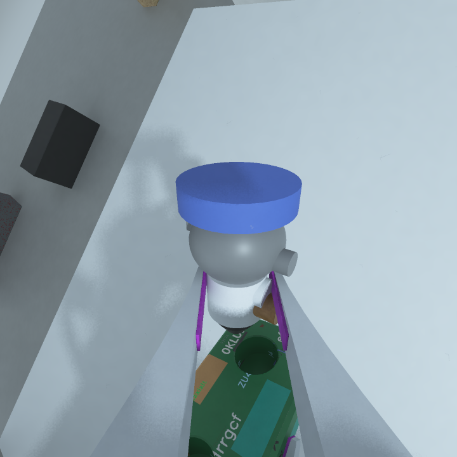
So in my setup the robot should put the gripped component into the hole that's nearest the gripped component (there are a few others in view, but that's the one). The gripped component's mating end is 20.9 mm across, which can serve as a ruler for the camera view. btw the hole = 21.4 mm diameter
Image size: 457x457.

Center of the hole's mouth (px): x=256, y=353
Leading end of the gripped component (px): x=235, y=326
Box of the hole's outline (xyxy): [234, 335, 278, 374]
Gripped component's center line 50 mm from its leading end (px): x=237, y=242
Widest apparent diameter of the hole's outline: 44 px
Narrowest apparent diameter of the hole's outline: 38 px
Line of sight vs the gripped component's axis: 42.5°
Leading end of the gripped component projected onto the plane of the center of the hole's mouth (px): x=238, y=337

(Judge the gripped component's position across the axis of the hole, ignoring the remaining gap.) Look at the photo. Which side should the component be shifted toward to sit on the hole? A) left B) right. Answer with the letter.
B

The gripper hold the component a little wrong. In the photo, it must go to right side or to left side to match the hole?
Right side

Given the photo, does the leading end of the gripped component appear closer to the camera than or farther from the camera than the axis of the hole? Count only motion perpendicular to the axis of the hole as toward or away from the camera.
Farther

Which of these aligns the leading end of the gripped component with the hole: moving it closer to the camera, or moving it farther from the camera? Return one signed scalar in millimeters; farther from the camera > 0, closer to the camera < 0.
-12

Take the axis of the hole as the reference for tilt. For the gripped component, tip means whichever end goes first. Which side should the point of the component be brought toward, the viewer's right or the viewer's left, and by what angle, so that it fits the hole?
The viewer's right, 9.4°

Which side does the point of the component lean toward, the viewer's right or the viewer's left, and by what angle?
The viewer's left, 9.4°
